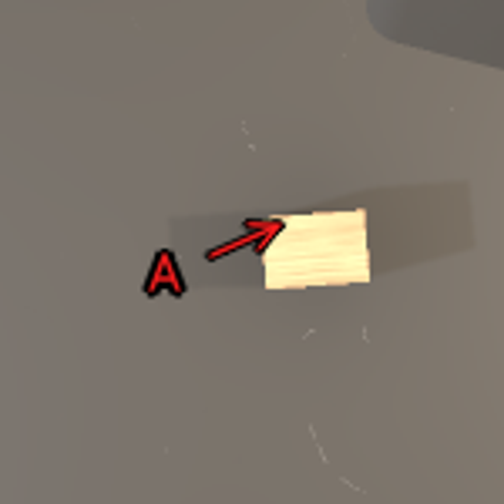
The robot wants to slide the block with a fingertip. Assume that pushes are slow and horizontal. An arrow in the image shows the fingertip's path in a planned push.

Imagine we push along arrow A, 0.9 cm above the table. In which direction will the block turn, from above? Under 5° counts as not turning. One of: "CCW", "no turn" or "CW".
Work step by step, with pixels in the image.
The push goes from [210, 255] to [278, 225].
In the image, it goes mostly right.
The center of mass is at [314, 249].
The push's line passes above the center of mass.
Pushing right, above the center of mass, turns it clockwise.
Answer: CW
